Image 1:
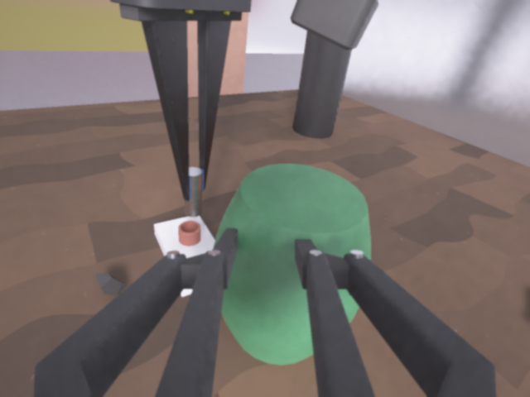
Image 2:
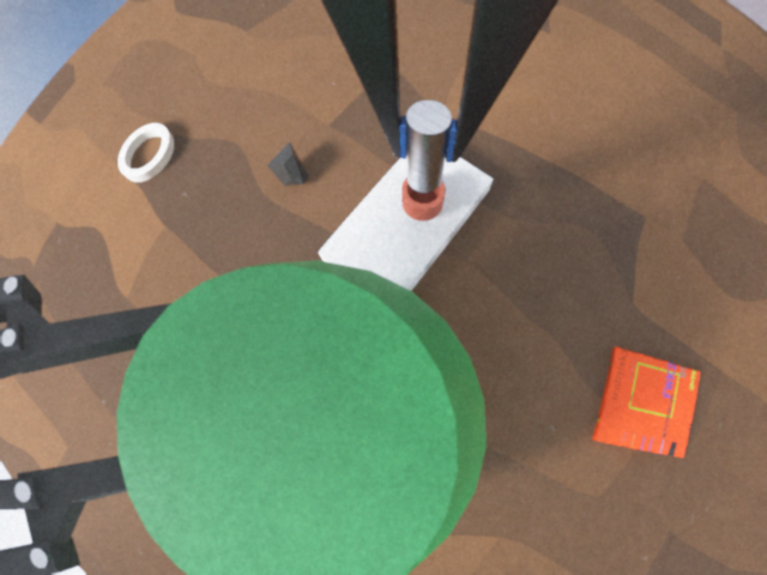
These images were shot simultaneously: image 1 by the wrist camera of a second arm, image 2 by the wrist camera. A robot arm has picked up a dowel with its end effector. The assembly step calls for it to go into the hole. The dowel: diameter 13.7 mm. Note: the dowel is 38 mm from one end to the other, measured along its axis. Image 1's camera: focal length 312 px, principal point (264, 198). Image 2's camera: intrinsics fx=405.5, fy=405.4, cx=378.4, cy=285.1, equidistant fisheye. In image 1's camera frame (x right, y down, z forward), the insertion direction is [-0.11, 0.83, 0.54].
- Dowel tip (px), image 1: (193, 212)
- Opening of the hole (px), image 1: (189, 227)
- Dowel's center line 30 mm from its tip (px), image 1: (192, 180)
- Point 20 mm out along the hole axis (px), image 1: (189, 207)
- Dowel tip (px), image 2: (424, 177)
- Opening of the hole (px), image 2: (423, 188)
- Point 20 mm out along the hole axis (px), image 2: (425, 164)
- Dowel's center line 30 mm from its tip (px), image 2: (428, 131)
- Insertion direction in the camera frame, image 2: [0.07, 0.26, 0.96]
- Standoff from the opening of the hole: 17.4 mm
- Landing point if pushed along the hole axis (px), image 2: (423, 197)
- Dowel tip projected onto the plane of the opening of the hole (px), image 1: (193, 228)

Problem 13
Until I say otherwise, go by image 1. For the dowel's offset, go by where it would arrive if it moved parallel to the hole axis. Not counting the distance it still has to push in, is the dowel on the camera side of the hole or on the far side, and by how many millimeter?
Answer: On the camera side, 2.5 mm.

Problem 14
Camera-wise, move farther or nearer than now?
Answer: Farther
